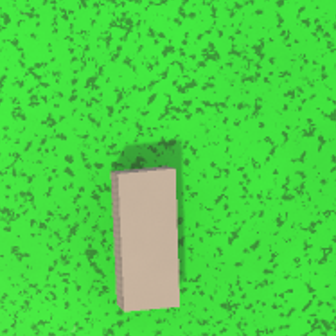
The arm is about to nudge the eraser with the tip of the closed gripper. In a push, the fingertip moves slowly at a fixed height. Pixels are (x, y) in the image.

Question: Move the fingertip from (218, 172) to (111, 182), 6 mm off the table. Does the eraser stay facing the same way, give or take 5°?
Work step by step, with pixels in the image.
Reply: In the image, it goes mostly left.
The center of mass is at (145, 239).
The push's line passes above the center of mass.
Pushing left, above the center of mass, turns it counterclockwise.
Answer: No
